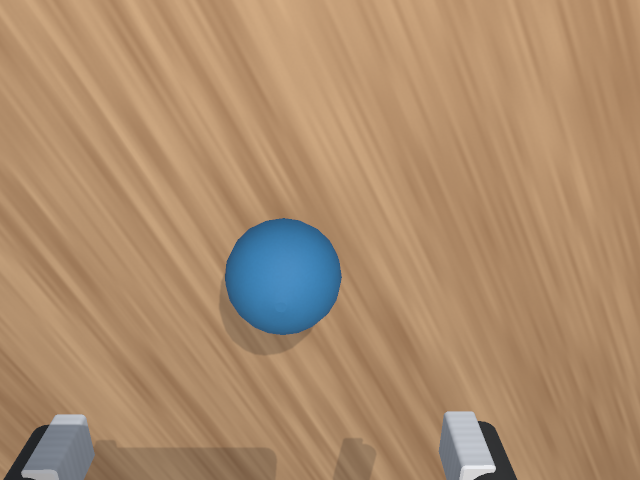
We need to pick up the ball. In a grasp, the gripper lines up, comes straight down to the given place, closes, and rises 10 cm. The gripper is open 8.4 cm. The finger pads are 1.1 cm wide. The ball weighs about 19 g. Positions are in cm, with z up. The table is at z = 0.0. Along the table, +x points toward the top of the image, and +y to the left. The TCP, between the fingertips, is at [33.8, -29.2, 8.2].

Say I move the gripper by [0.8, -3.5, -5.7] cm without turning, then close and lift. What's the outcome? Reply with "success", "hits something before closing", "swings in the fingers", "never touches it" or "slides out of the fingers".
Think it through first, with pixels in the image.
Open fingertips: [256, 284] and [508, 283]
Their height above the table: 2.5 cm
Way in: a finger hits the ball at [250, 301].
Answer: hits something before closing

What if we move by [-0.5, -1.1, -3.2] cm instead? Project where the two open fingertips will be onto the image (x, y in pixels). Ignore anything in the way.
[173, 366] and [452, 364]
